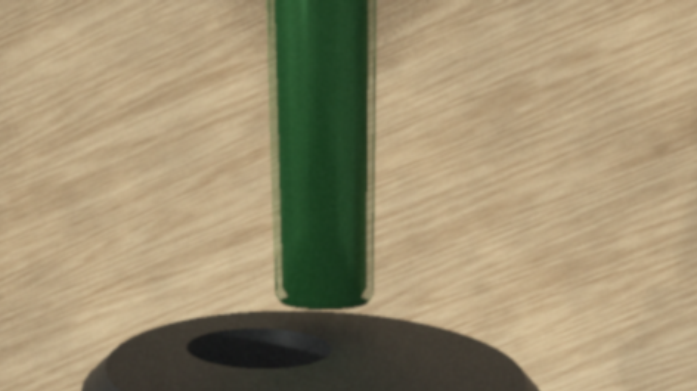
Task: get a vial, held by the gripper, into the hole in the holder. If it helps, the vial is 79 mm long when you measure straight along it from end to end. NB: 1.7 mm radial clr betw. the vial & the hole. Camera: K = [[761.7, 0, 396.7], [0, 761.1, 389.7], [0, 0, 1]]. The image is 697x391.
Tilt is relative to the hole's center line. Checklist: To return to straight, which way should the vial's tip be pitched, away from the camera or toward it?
The tip should be pitched 2° away from the camera.
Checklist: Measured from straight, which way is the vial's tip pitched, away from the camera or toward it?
The tip is pitched 2° toward the camera.
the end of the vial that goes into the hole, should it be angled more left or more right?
left
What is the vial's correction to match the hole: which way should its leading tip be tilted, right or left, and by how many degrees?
Left, 3 degrees
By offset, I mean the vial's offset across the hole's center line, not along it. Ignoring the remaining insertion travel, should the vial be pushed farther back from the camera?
No.
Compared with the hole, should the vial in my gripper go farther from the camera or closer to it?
It should go closer to the camera.
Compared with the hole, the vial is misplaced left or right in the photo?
Right
